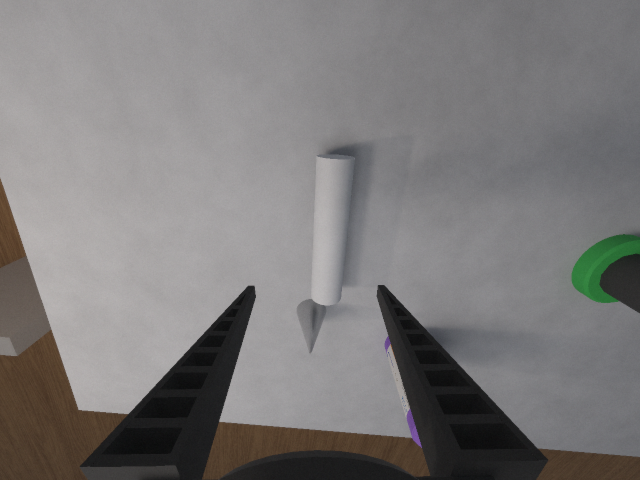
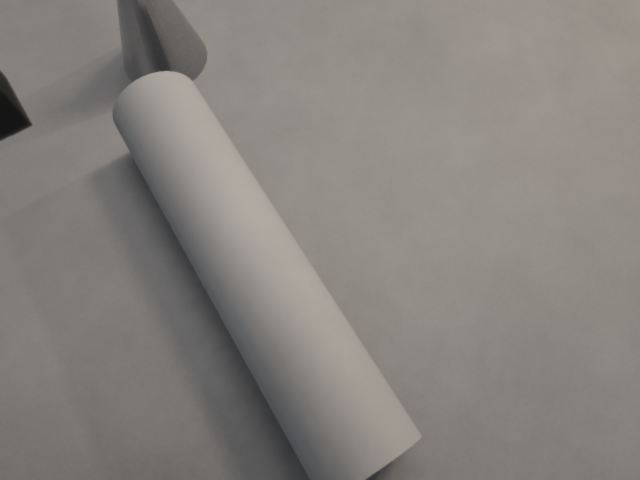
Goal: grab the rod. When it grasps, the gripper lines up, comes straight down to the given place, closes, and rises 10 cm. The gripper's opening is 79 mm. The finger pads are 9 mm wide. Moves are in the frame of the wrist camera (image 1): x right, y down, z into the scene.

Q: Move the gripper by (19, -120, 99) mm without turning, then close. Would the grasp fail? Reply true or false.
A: false

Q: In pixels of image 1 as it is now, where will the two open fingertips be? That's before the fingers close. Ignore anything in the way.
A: (297, 155) and (374, 155)

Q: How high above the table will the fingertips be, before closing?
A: 7 mm
